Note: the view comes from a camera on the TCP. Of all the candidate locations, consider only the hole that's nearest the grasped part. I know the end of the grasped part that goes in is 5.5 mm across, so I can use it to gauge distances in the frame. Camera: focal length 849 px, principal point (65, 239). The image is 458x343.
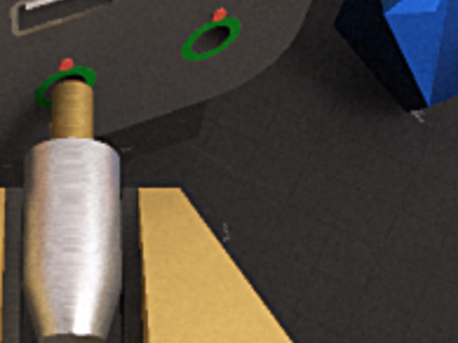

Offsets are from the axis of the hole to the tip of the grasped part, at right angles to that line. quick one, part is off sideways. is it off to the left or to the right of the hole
to the right
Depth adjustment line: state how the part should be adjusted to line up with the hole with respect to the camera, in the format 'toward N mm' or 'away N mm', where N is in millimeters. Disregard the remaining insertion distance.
away 3.7 mm
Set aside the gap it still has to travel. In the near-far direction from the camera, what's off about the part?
It's too near the camera.
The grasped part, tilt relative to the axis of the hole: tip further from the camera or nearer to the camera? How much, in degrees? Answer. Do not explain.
5 degrees further
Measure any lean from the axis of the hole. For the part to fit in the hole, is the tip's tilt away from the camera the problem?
Yes
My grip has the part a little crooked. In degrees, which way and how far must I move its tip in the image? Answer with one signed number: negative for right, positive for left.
21°
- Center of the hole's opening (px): (64, 87)
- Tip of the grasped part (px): (72, 87)
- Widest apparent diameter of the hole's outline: 44 px
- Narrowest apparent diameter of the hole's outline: 22 px
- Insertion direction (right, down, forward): [-0.37, -0.86, 0.35]
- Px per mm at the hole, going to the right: 7.2
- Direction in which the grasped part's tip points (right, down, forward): [0.00, -0.92, 0.38]
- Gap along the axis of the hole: 2.6 mm
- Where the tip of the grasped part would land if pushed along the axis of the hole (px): (65, 72)
